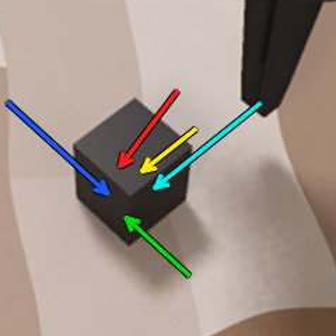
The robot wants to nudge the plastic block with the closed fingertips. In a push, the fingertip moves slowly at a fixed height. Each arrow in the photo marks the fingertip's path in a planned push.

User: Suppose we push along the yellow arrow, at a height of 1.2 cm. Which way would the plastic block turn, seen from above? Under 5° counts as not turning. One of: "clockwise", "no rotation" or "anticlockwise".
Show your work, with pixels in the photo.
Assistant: The push goes from (195, 129) to (142, 170).
In the photo, it goes mostly left.
The center of mass is at (131, 173). Projected to the push's height, it's at (131, 180).
The push's line passes through the center of mass.
Pushing left, through the center of mass, slides it with almost no turn.
Answer: no rotation
